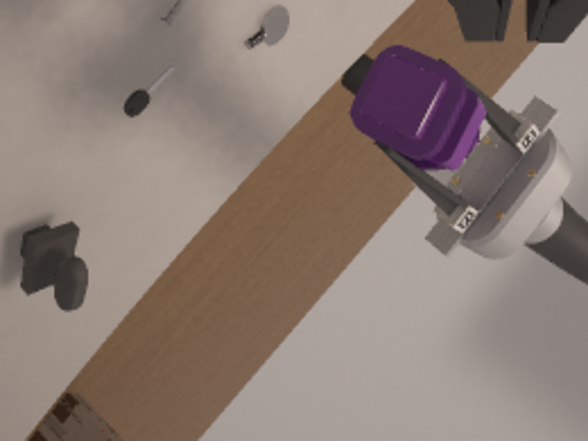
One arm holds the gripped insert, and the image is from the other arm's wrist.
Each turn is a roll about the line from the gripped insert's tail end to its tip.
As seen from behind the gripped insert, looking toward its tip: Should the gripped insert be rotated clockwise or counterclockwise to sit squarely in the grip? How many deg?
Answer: 12° counterclockwise
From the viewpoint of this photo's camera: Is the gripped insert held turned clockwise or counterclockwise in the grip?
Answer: Counterclockwise
